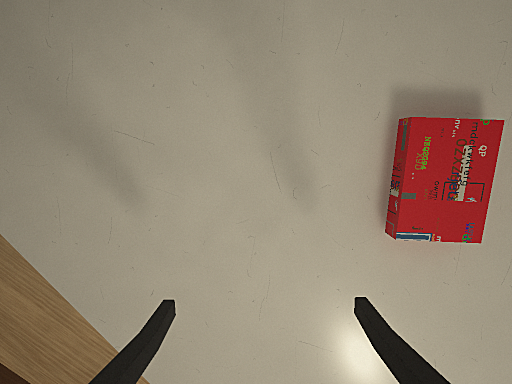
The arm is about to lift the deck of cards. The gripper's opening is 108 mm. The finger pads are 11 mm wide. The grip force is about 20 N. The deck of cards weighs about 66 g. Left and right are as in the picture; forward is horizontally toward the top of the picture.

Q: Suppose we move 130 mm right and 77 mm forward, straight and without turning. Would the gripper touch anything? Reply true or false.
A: false

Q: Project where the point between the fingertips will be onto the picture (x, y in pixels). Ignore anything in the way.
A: (502, 180)

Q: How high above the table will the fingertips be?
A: 50 mm

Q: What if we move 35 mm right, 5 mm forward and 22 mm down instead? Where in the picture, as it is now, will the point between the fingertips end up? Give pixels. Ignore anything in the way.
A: (314, 281)

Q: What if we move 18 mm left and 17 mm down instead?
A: (237, 291)

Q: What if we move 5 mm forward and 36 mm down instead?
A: (263, 271)
